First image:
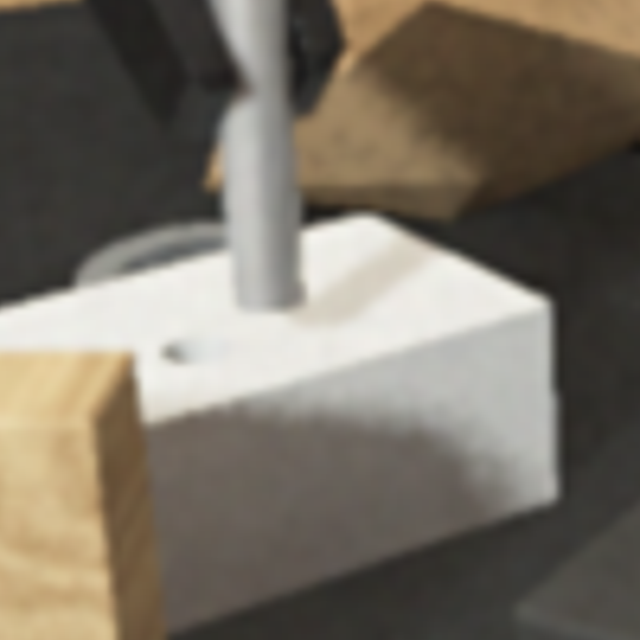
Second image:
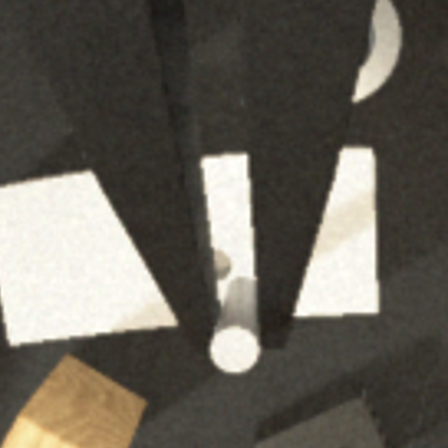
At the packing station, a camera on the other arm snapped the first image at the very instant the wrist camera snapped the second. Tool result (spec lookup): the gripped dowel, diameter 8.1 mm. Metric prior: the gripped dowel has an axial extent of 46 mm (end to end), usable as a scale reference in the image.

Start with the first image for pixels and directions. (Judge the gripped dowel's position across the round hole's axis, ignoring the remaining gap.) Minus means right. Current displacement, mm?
-8.5 mm
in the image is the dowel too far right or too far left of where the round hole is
too far right
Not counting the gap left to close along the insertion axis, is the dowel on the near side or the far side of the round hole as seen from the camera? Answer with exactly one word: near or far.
near
